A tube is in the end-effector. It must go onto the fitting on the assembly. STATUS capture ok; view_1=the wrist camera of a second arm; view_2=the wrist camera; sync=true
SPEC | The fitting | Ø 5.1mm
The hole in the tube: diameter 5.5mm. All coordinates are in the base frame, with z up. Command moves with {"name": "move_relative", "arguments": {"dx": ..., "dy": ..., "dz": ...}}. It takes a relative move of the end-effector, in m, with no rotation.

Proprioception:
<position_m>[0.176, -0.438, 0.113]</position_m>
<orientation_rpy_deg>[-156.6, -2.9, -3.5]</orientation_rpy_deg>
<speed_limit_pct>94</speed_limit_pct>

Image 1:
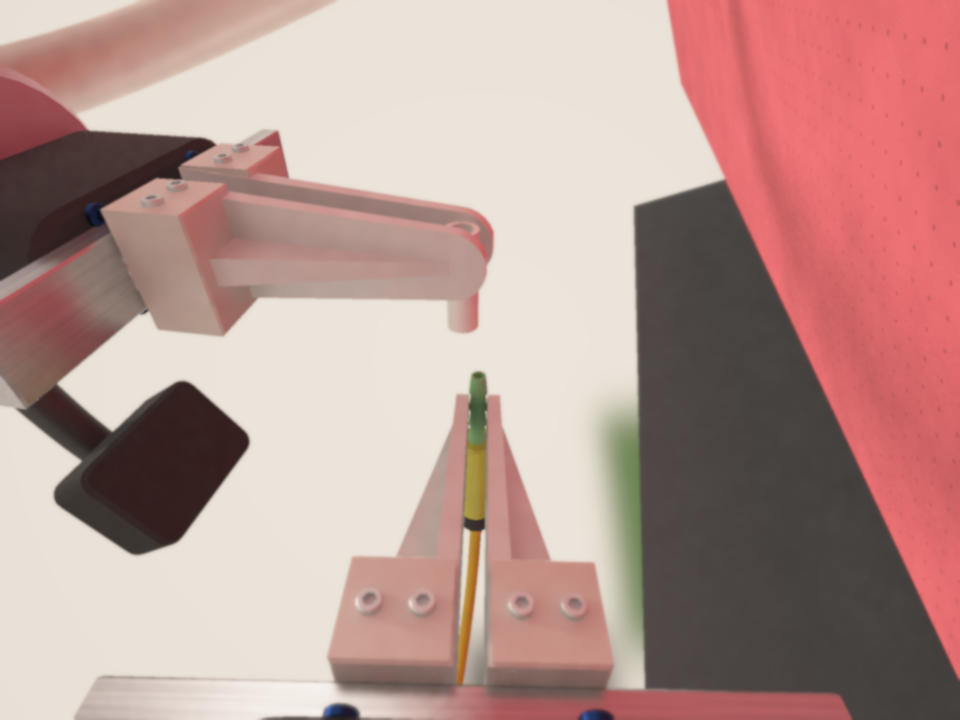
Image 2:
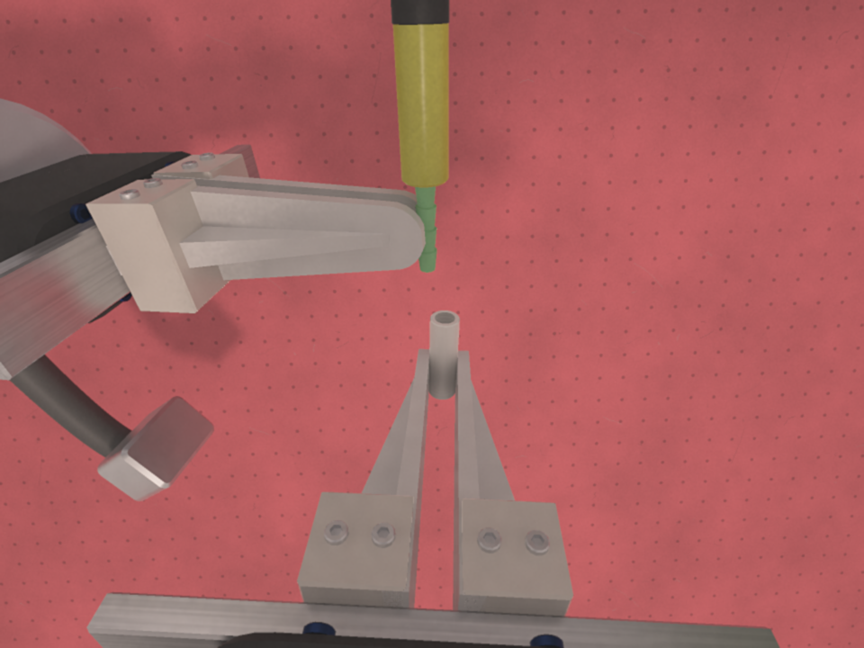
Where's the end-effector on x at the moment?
0.176

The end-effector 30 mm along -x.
{"name": "move_relative", "arguments": {"dx": -0.030, "dy": 0.000, "dz": 0.000}}
